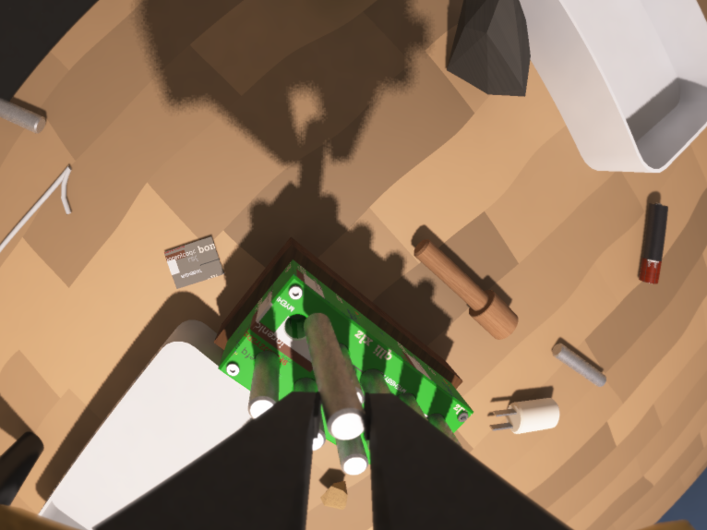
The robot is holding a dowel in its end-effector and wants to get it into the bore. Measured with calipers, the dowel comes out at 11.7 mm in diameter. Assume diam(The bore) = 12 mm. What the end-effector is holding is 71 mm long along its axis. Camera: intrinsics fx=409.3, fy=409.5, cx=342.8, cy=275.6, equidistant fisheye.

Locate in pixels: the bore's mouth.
[297, 326]

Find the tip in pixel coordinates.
[316, 324]

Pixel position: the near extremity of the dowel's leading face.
[315, 314]

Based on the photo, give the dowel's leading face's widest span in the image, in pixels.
21 px

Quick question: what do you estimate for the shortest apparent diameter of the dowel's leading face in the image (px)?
19 px

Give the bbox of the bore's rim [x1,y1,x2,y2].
[284, 314, 310, 339]

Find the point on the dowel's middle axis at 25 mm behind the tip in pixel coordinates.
[325, 351]

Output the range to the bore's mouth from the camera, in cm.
18.7 cm

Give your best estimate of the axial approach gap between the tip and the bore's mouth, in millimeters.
8.8 mm

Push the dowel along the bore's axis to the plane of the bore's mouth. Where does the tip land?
[315, 317]

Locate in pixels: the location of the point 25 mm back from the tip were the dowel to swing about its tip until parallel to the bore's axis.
[321, 346]

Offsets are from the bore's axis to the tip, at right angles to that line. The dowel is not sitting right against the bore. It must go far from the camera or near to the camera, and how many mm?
Far from the camera, by 3.3 mm.

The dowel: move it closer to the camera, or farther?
Farther

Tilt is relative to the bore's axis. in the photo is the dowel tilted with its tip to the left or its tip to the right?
left

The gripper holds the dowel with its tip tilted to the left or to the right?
The tip is tilted to the left.

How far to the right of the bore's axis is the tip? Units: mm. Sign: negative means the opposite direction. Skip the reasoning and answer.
8.6

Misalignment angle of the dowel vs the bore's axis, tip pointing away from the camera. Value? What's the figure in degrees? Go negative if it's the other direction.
-5
